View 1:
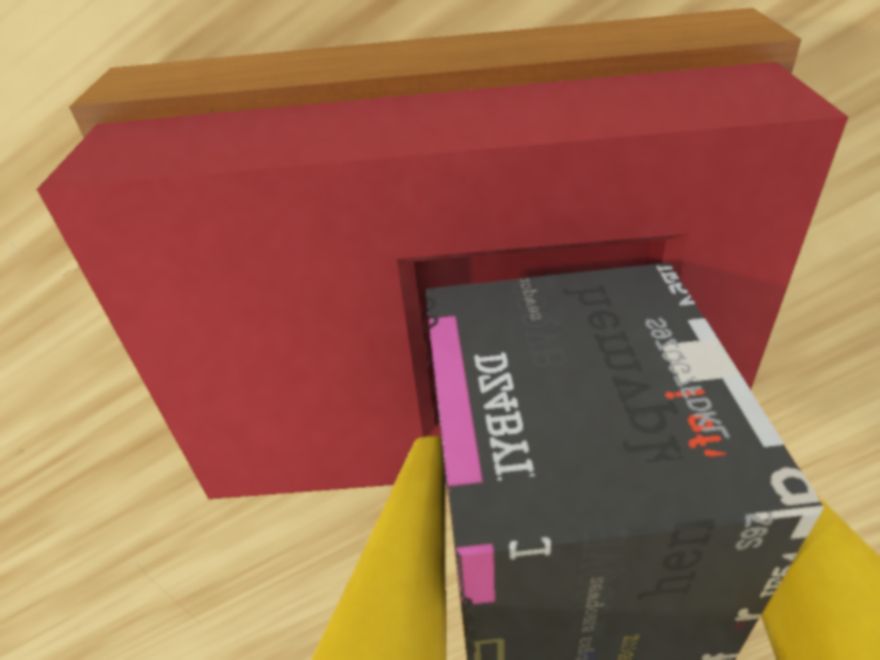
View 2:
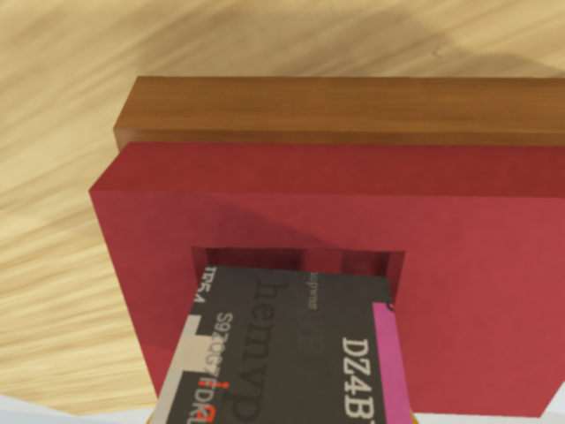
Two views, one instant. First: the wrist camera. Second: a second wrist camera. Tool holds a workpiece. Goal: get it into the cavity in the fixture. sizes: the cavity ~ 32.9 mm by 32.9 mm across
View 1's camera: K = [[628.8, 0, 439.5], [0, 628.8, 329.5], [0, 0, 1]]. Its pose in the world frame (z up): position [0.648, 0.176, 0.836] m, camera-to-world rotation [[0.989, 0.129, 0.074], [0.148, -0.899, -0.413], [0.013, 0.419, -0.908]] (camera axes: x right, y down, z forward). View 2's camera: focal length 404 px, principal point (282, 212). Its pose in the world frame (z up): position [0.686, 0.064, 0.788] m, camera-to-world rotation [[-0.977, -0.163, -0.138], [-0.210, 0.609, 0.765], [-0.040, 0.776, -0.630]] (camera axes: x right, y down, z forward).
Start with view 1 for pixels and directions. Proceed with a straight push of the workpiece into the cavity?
Not yet. Tilt the workpiece's back end 3° to the left, pivoting on its leading end. Then guide it straight in.

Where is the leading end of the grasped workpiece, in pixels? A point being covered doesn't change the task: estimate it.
(542, 362)

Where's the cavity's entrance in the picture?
(538, 352)

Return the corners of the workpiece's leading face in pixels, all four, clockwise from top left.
(429, 289), (663, 264), (632, 420), (444, 441)

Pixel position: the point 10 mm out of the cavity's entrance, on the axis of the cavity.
(550, 404)

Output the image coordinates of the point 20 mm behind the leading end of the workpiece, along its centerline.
(577, 477)

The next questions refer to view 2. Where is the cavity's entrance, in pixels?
(296, 320)

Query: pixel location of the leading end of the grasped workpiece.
(294, 328)

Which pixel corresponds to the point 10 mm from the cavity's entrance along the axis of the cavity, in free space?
(295, 364)

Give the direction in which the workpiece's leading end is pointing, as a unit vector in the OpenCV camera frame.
[0.09, -0.57, 0.82]

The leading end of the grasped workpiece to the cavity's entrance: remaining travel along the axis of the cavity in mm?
1.9 mm

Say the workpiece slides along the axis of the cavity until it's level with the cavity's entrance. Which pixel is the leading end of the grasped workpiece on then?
(294, 320)

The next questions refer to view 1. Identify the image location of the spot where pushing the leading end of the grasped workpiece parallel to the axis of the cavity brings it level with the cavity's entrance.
(540, 352)
